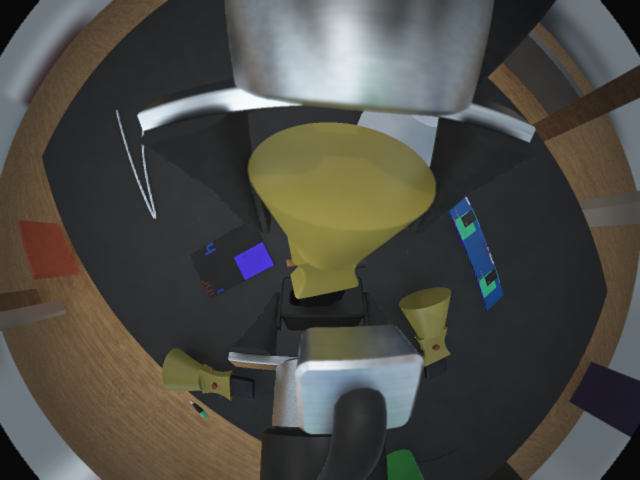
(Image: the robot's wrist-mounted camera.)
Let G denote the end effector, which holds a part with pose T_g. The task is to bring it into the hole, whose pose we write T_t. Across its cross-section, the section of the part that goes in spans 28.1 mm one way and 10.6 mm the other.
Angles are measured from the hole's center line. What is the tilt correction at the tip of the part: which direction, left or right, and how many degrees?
Right, 4°

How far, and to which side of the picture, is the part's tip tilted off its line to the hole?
4° to the left

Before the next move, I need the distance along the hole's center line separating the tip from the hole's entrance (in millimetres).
2.0

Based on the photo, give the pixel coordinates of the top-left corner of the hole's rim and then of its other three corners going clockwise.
[290, 288], [333, 288], [334, 304], [289, 304]

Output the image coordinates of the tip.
[321, 297]

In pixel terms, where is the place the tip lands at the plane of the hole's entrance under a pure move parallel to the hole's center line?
[321, 298]

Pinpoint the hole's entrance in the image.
[312, 296]

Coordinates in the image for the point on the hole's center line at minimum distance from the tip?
[311, 295]

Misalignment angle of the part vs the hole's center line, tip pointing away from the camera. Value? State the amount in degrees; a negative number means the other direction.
1

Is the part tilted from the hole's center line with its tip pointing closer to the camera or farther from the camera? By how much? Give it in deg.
1° farther

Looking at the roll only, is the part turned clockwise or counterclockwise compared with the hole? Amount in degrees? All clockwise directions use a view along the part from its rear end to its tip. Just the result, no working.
14° counterclockwise

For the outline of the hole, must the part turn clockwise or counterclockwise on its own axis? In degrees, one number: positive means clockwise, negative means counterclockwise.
14

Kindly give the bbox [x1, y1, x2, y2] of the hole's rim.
[289, 288, 334, 304]

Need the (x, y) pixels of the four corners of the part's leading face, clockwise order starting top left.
[300, 294], [338, 286], [342, 299], [303, 308]

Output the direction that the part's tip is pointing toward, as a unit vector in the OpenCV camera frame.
[-0.07, 0.60, 0.80]

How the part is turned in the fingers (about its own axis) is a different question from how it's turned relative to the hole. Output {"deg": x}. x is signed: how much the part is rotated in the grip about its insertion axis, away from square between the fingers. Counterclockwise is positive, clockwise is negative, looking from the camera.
{"deg": 14}

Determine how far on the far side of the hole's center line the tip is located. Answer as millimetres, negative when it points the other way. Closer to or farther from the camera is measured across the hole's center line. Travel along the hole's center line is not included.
-1.4

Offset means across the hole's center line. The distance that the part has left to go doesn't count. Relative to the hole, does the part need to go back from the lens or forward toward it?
Back from the lens, 1.4 mm.

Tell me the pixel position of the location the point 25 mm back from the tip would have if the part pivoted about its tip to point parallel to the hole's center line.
[321, 279]
